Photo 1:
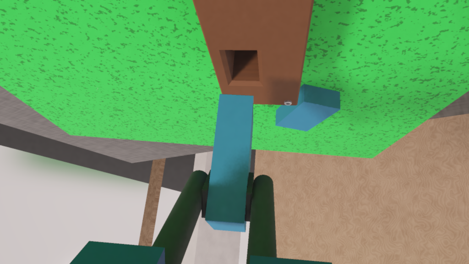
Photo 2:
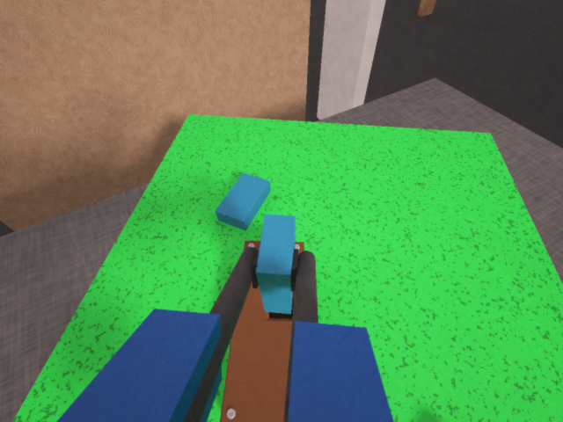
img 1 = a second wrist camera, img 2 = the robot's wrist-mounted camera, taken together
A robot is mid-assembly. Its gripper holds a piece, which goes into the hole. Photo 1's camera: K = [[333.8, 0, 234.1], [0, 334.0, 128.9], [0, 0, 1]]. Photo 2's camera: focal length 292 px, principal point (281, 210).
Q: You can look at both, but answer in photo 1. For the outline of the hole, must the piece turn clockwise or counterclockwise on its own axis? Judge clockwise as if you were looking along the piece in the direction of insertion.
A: Counterclockwise
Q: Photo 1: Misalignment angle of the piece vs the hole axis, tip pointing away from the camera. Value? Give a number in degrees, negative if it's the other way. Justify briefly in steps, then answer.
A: If it were straight, the piece would be seen about 66° from end-on
It's seen about 64° from end-on
Its tail end leans 66 - 64 = 2° toward the camera, so its tip points away from the camera
So: 2
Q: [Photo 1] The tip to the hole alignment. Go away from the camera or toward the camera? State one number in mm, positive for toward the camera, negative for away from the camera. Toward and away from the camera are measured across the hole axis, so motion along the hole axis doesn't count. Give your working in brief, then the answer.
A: Photo 1: tip at (237, 109), hole at (243, 69)
Photo 2: tip at (280, 287), hole at (281, 294)
Let g be the gap along the axis, d the offset away from photo 1's camera, and s the offset to the right in photo 1
s ≈ -0.8 mm
In photo 1 it looks 17.4 mm out along the axis: 0.86 g + 0.51 d = 17.4
In photo 2 it looks 3.7 mm out along the axis: 0.38 g + 0.9 d + 0.21 s = 3.7
Solving: g = 23.6 mm, d = -5.7 mm
So: -5.7
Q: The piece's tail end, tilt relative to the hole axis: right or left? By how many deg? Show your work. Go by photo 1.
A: Tip at (237, 109)
30 mm back along its center line: (231, 176)
If it were straight, that would be at (231, 177)
The difference has a component of 0.3 px left
At about 2.47 px/mm, that's 0.3 / 2.47 = 0.1 mm
Its tail end leans asin(0.1 / 30) = 0° that way
So: 0°
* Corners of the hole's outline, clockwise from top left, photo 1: (224, 52), (256, 52), (259, 84), (231, 83)
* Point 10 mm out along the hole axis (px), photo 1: (241, 88)
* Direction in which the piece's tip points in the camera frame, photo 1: [0.09, -0.92, 0.38]
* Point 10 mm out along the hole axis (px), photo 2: (281, 287)
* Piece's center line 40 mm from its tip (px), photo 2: (277, 253)
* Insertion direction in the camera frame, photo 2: [0.02, 0.62, 0.79]
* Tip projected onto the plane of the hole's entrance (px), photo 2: (281, 303)
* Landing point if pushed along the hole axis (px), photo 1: (241, 63)
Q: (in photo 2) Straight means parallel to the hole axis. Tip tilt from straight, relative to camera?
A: 2° away from the camera.
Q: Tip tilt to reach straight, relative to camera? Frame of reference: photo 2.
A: 2° toward the camera.
